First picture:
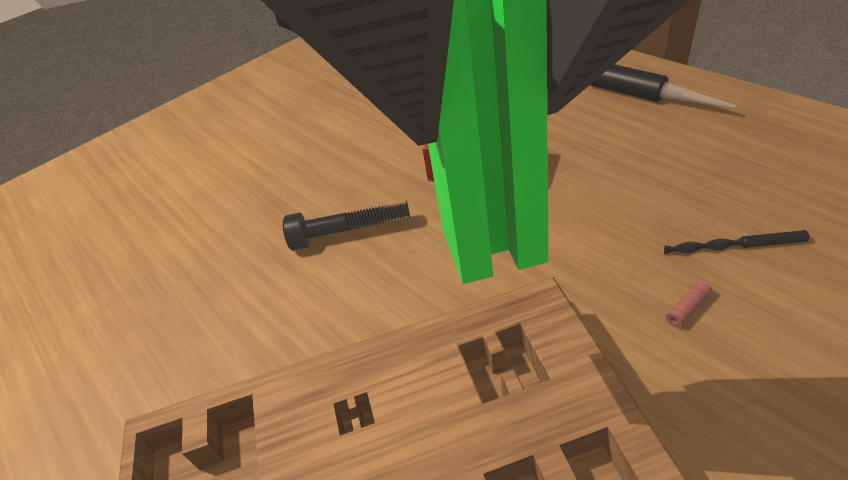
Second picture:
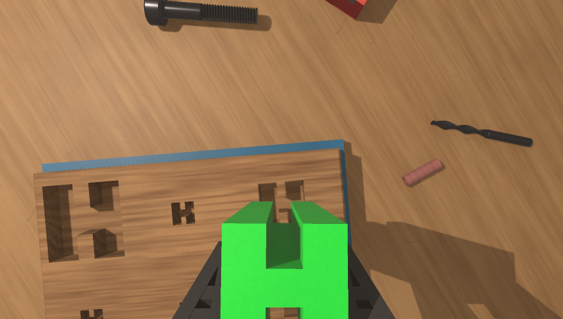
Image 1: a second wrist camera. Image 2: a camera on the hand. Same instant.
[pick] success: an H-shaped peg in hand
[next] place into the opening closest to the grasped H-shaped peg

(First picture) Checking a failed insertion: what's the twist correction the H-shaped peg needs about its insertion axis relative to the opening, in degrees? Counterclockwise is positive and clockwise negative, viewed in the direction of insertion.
5.0°
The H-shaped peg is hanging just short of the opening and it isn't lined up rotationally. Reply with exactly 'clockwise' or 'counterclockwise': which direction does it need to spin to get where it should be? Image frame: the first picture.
counterclockwise
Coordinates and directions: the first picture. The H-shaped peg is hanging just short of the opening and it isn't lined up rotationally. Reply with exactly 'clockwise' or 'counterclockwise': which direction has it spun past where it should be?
clockwise
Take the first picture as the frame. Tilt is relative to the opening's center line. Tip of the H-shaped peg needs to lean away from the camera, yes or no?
Yes
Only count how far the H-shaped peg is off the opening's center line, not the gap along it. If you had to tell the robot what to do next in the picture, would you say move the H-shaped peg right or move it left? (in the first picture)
I'd say move it right.
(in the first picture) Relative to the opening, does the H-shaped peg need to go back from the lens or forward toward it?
Back from the lens, 1.1 mm.
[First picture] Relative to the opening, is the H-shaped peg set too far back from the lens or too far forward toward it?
Too far forward toward the lens, 1.1 mm.
